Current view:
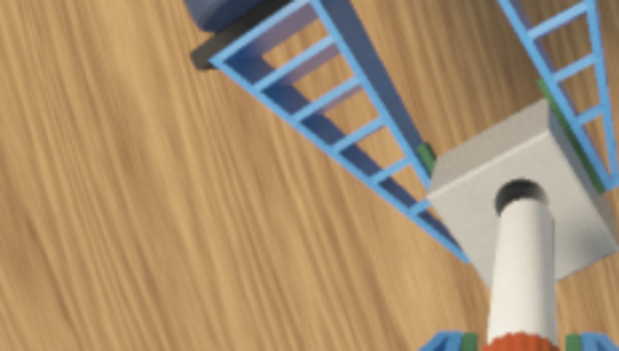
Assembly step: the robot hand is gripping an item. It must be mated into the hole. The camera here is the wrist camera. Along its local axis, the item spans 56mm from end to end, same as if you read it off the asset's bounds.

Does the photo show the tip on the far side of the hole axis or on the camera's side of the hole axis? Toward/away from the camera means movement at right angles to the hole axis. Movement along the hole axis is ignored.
Camera's side

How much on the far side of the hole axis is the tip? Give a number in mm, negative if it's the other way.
-7.0
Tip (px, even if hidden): (526, 222)
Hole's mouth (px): (521, 203)
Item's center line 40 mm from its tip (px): (522, 330)
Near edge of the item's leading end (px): (527, 199)
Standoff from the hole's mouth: 24.9 mm
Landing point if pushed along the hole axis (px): (527, 176)
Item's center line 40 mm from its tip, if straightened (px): (525, 327)
